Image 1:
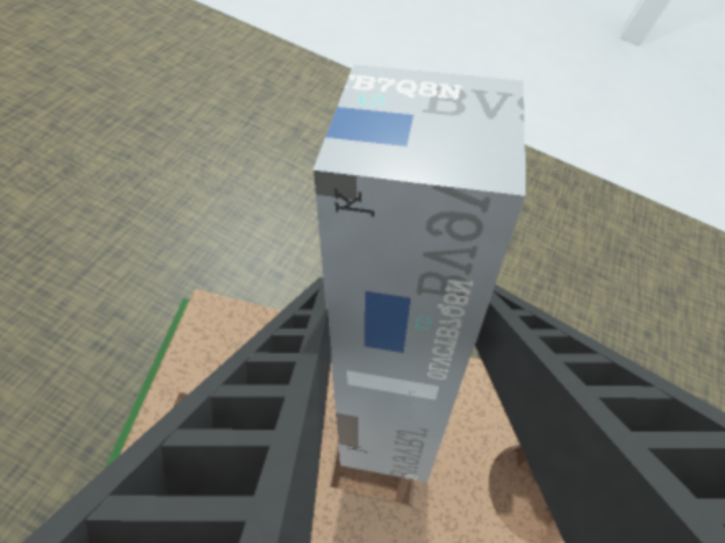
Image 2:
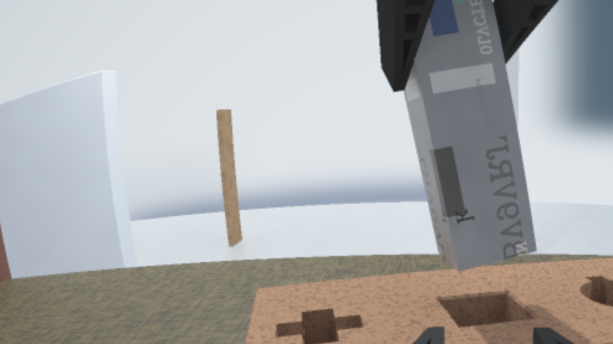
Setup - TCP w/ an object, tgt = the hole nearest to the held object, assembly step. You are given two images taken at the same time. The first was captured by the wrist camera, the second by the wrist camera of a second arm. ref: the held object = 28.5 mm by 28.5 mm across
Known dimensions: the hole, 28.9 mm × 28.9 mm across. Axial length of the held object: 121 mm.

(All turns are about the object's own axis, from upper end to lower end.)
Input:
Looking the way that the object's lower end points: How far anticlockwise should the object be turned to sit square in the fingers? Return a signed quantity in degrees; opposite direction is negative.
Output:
11
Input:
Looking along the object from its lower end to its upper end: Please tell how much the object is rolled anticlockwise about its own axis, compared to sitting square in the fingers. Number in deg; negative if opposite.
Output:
11
